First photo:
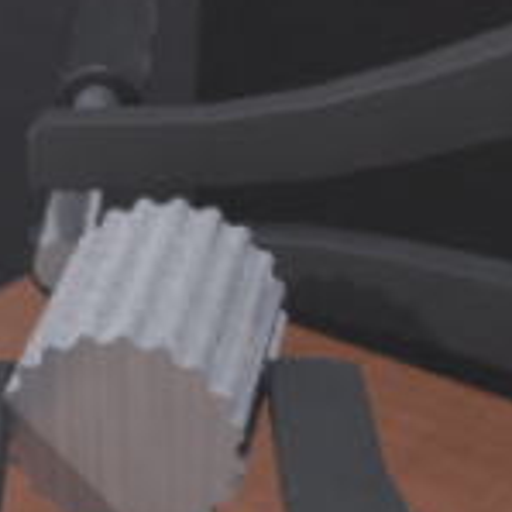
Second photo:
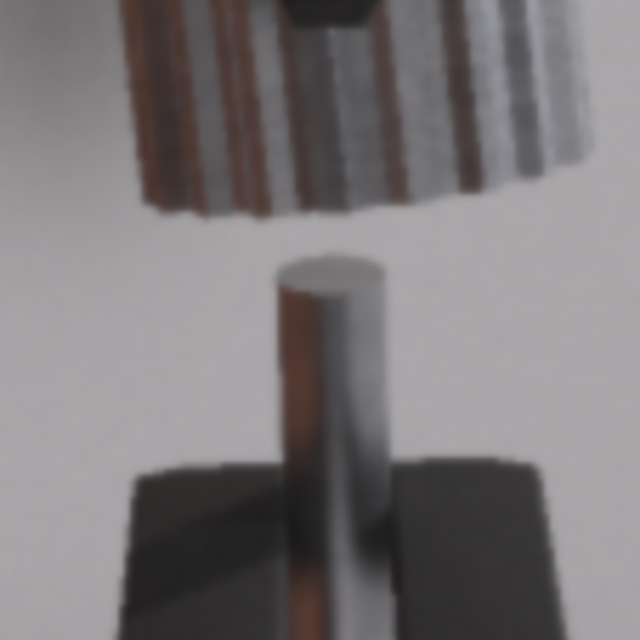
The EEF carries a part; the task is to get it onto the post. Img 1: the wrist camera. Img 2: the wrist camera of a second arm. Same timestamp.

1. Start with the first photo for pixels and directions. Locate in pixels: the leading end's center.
(176, 295)
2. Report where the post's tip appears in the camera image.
(62, 266)
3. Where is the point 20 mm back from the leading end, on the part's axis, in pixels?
(125, 430)
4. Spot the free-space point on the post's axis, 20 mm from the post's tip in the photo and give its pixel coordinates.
(38, 374)
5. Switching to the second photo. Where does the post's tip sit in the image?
(331, 274)
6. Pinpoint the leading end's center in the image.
(368, 173)
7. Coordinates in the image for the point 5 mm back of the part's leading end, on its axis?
(355, 60)
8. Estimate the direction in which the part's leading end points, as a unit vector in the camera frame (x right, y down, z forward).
[0.12, 0.99, 0.08]
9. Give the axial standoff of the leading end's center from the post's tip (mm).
8.6 mm
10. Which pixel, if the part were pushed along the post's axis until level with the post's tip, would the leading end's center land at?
(372, 358)
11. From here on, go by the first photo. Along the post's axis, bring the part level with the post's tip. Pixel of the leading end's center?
(179, 252)
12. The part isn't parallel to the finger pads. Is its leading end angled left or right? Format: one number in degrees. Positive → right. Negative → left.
+13
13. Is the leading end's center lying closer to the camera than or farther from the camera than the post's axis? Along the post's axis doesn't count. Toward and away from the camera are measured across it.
Closer
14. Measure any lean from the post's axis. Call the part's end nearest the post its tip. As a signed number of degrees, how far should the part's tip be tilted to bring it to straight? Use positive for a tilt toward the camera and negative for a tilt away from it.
-6°
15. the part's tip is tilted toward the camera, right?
yes
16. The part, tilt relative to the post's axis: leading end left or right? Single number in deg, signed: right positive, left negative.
+8
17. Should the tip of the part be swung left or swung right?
It should be swung left.
